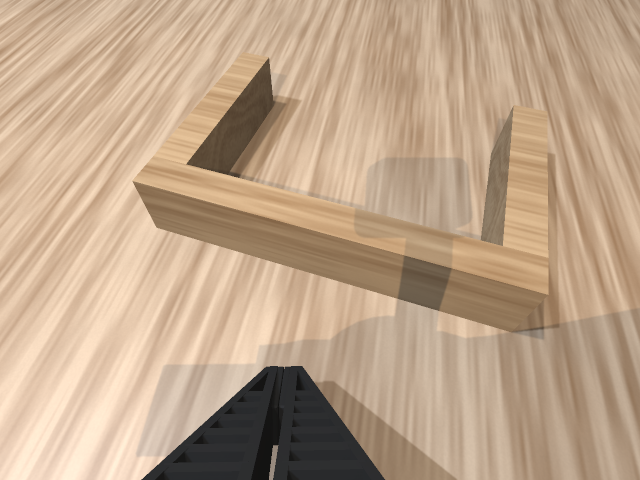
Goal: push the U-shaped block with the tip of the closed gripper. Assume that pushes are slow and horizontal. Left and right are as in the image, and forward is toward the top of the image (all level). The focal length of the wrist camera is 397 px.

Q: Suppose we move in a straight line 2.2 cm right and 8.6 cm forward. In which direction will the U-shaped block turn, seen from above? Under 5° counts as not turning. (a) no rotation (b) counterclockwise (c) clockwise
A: a

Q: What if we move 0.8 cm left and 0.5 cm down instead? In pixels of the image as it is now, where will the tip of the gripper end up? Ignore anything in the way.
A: [263, 387]

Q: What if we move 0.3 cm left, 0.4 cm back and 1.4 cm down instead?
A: [276, 405]
